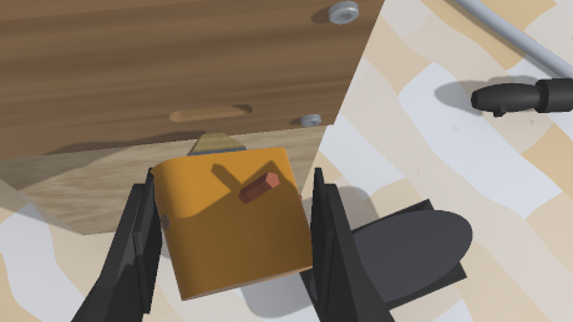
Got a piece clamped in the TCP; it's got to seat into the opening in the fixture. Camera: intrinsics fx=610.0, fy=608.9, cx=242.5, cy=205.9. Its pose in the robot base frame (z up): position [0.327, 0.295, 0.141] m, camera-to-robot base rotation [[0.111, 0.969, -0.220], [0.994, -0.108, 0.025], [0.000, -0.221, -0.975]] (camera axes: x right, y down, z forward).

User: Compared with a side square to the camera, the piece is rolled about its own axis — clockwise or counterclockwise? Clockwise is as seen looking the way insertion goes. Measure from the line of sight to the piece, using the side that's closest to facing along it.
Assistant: Clockwise
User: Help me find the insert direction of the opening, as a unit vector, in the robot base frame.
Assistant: [-1.00, 0.00, 0.00]
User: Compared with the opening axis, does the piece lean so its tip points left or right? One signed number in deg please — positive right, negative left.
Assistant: -10
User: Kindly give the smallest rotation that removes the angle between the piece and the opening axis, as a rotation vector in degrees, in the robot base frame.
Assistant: [0, -2, -10]
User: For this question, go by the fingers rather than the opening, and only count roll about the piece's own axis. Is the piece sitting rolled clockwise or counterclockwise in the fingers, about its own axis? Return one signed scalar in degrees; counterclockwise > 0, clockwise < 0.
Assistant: -31
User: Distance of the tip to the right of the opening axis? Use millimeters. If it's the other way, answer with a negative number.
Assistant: -0.2
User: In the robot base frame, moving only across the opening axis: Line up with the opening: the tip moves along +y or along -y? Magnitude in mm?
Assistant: 0.3 mm +y
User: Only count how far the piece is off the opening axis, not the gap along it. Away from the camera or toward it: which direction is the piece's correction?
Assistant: Toward the camera.
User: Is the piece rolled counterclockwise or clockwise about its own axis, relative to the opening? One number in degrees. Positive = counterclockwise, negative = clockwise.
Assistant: -30
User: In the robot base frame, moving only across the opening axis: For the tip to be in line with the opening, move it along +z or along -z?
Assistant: +z
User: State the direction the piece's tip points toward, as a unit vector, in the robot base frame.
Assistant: [-0.99, -0.17, 0.03]
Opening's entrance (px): (211, 113)
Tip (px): (212, 134)
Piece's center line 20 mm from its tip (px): (239, 231)
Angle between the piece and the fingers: 47°
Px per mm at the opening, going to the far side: 2.0
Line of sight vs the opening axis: 68°
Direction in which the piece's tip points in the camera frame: [-0.27, -0.94, 0.18]
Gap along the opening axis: 2.1 mm
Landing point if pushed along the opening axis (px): (211, 124)
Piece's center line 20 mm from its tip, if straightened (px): (222, 234)
